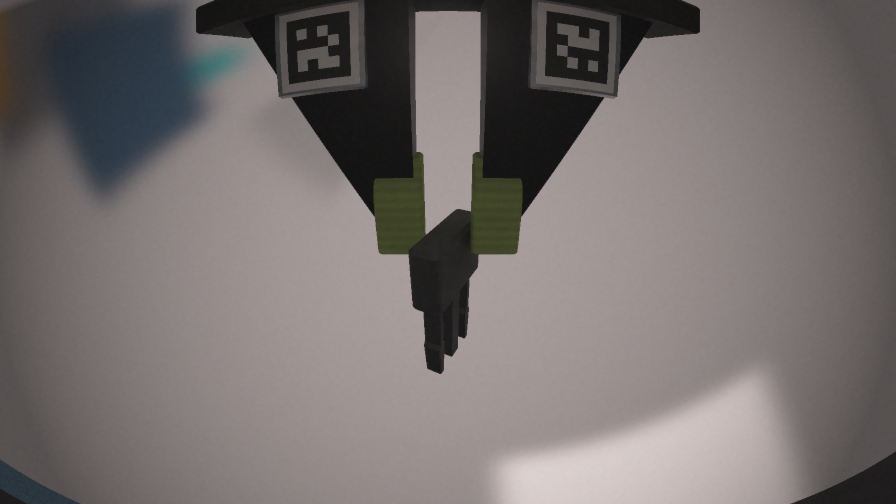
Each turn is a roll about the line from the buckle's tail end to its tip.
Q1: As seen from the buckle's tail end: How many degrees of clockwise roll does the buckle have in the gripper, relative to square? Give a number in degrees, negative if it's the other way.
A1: +27
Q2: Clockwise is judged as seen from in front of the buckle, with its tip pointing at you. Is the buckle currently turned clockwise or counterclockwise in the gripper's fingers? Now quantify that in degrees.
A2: Counterclockwise, 27 degrees
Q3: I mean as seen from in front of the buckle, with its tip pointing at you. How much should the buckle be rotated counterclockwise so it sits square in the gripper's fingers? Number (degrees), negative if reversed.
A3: -27
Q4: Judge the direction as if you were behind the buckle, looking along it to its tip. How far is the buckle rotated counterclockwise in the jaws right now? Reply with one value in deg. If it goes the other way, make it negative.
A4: -27
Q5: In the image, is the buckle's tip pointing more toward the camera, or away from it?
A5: Away
